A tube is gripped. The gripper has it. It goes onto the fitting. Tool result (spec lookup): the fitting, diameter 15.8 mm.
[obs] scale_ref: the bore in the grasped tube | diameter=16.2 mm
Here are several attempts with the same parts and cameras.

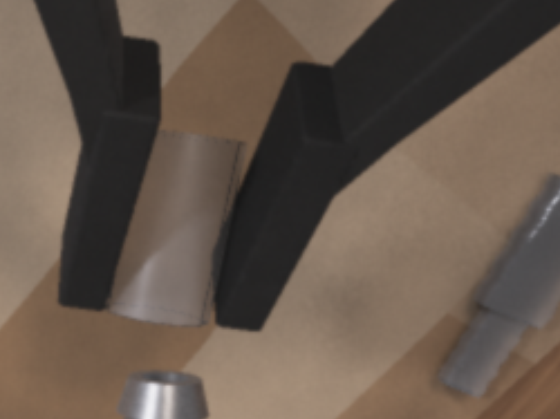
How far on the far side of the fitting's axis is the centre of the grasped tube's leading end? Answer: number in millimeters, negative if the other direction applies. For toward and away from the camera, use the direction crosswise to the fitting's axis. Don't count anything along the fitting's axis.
3.6
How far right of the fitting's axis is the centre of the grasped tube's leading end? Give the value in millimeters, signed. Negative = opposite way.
-2.6

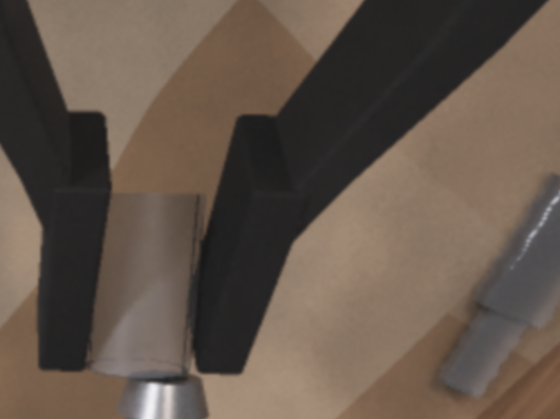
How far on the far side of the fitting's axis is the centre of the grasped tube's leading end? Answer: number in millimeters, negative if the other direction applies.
1.8
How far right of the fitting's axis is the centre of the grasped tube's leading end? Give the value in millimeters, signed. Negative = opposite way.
-5.0

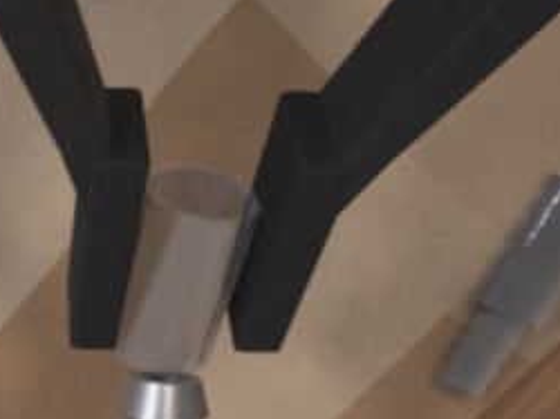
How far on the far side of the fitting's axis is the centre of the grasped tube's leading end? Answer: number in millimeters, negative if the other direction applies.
7.3
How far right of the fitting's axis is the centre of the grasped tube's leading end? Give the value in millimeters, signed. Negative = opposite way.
-1.8

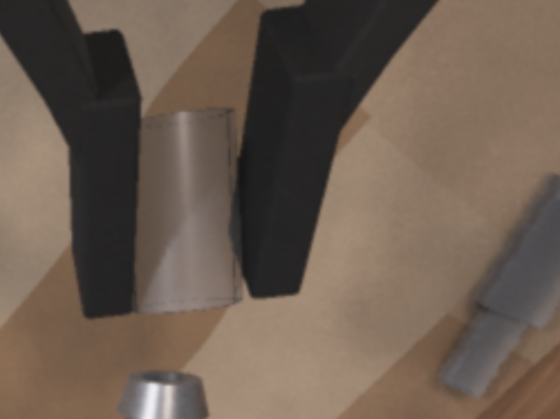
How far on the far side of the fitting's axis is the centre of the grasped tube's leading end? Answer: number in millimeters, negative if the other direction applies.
-1.0
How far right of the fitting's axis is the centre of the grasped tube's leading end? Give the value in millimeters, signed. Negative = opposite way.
2.2

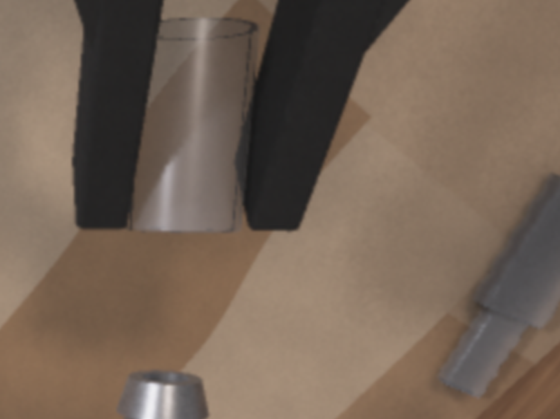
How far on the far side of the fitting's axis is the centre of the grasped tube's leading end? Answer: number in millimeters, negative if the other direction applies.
-2.1
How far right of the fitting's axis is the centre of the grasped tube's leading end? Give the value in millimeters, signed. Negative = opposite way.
0.6

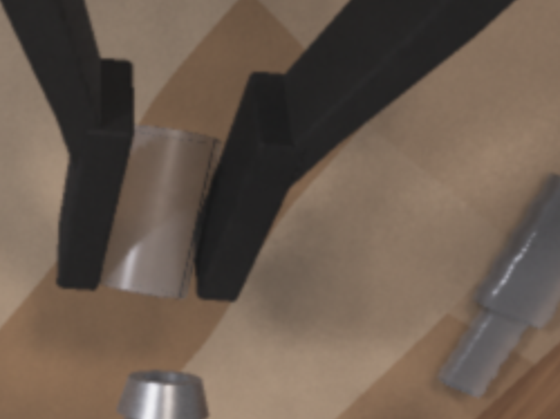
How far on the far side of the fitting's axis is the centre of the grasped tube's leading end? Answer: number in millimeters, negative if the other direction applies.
26.0
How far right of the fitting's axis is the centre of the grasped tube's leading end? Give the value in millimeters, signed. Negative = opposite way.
-5.8
